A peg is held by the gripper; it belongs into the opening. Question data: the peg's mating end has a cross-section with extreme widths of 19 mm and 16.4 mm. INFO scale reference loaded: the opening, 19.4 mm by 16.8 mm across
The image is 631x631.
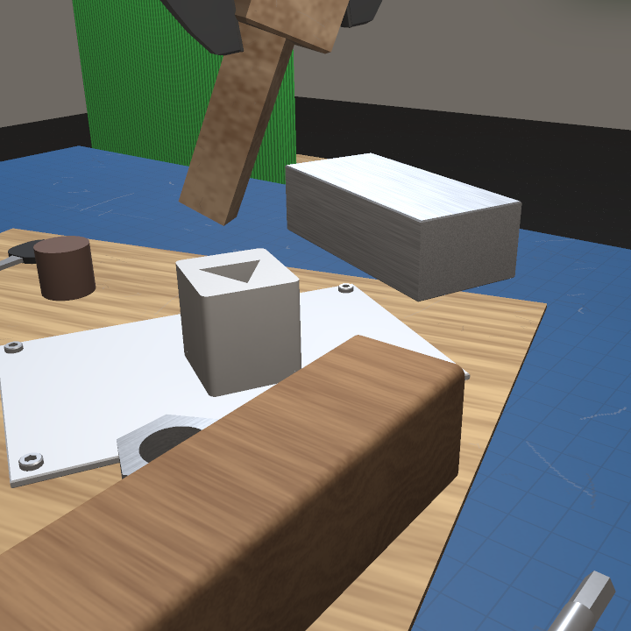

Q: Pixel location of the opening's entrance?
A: (235, 270)
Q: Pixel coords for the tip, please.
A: (213, 214)
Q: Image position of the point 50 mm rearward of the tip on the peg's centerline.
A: (268, 45)
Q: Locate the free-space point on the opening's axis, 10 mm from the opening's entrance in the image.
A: (233, 238)
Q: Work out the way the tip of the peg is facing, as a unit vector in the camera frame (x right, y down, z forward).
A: [-0.34, 0.90, 0.28]
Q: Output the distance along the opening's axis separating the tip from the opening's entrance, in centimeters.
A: 1.51 cm
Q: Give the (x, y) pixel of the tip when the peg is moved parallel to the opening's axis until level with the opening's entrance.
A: (216, 262)
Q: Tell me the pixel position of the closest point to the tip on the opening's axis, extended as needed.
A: (232, 221)
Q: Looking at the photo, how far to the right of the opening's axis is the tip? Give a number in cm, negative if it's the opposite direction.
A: -0.54
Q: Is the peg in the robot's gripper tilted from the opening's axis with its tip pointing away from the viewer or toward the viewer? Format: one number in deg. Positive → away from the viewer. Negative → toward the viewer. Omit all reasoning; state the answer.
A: -4.1
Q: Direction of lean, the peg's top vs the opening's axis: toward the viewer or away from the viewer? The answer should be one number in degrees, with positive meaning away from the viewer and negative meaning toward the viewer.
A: 4.1
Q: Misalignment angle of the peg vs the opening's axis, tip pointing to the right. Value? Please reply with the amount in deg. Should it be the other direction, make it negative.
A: -21.6
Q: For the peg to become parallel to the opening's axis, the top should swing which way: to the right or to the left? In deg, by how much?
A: left, 21.6 degrees
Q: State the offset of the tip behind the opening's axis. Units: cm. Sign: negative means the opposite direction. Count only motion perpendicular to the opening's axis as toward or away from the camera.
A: 0.75
